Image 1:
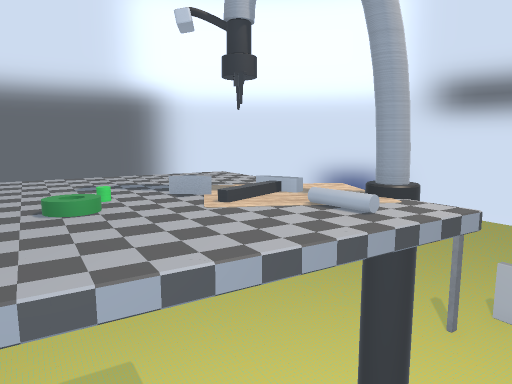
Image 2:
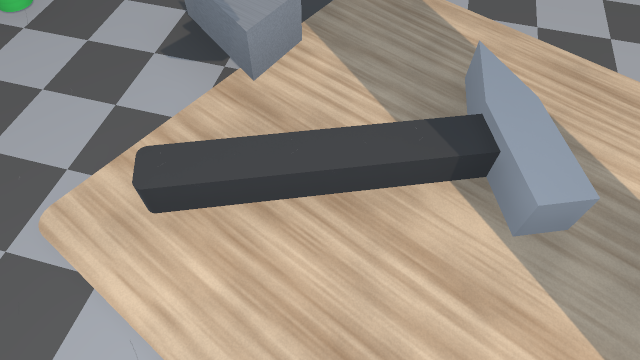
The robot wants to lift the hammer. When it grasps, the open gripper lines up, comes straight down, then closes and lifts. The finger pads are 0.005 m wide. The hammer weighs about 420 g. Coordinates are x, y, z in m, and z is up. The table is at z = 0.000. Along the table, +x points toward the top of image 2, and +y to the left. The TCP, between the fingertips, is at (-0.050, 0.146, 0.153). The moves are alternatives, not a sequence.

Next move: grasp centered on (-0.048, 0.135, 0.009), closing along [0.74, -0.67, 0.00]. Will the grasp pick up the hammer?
No

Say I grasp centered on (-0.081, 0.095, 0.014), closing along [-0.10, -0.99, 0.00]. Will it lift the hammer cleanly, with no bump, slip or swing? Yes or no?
Yes

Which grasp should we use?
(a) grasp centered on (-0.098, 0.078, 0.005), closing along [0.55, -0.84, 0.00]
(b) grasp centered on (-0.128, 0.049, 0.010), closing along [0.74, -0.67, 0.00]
(a)

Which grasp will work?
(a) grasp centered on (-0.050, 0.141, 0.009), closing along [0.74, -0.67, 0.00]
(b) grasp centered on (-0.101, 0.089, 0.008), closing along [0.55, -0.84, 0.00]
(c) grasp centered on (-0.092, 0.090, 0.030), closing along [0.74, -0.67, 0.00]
(b)

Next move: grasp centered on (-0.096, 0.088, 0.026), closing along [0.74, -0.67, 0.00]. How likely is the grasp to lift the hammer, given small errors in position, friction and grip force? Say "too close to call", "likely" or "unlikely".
too close to call
